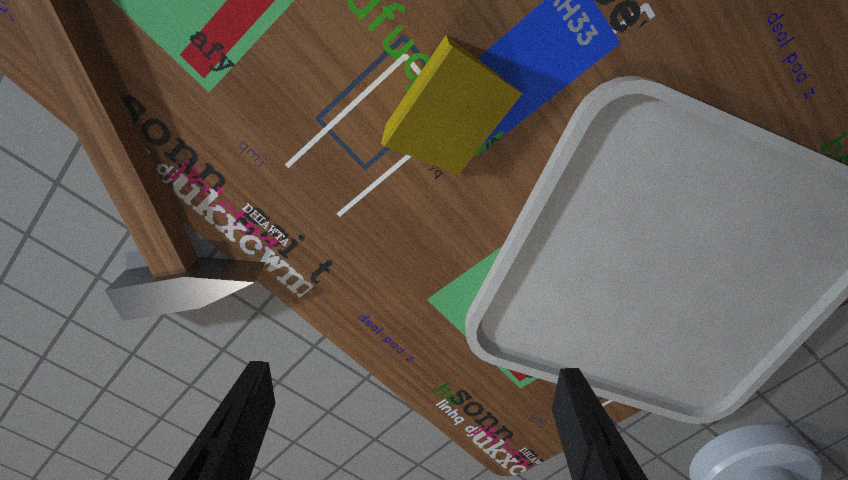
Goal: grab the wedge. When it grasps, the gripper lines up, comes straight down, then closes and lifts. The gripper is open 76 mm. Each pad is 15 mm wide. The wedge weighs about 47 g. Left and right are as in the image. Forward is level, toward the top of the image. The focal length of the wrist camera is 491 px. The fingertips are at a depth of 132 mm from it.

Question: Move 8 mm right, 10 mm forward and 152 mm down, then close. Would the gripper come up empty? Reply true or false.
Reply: true
